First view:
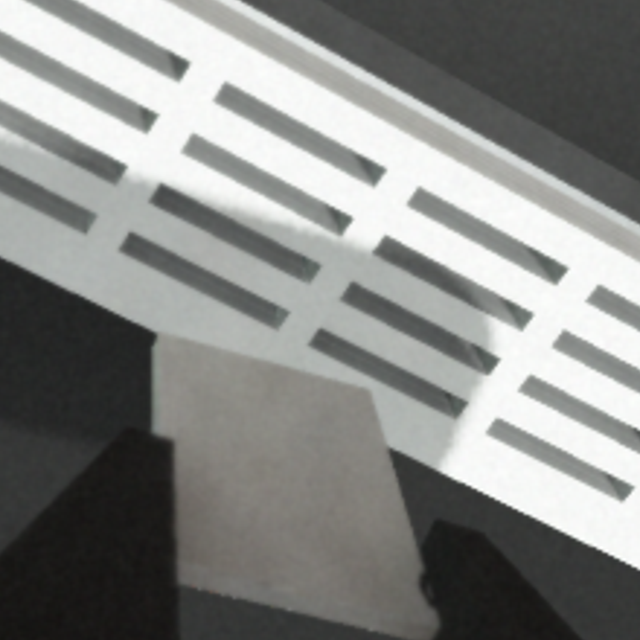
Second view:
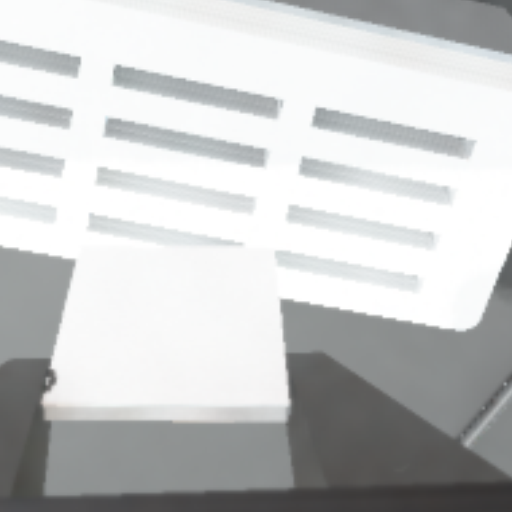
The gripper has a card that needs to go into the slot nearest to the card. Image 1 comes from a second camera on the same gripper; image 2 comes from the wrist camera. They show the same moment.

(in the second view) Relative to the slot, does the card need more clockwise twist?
Yes.
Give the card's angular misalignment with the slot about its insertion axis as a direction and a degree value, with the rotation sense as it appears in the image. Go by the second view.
anticlockwise 12 deg
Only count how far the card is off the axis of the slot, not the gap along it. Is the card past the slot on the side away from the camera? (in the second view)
Yes
